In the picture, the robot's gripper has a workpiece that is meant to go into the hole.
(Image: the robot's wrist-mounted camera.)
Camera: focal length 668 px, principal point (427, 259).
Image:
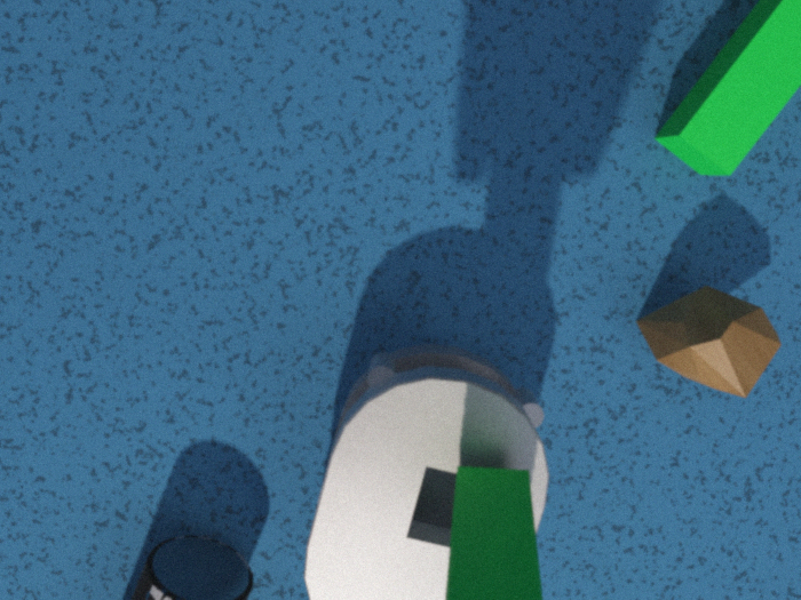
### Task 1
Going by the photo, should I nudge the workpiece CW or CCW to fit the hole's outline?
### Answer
Nudge it 14.7° CW.
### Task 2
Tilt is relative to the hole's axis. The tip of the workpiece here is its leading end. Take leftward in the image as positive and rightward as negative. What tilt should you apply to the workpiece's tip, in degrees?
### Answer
8.0°
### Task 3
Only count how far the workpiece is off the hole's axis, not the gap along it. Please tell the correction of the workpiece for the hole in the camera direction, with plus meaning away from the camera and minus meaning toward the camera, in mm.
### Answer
+2.2 mm
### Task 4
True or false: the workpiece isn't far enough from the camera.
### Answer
True
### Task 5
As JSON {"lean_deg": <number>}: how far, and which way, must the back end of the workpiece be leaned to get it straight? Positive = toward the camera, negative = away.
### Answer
{"lean_deg": 2.9}
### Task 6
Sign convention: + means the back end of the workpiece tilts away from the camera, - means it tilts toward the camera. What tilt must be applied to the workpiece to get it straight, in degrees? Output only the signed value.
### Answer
-2.9
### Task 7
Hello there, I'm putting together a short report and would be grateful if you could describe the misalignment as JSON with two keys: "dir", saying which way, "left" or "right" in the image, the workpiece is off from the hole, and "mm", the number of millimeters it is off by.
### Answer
{"dir": "right", "mm": 7.0}
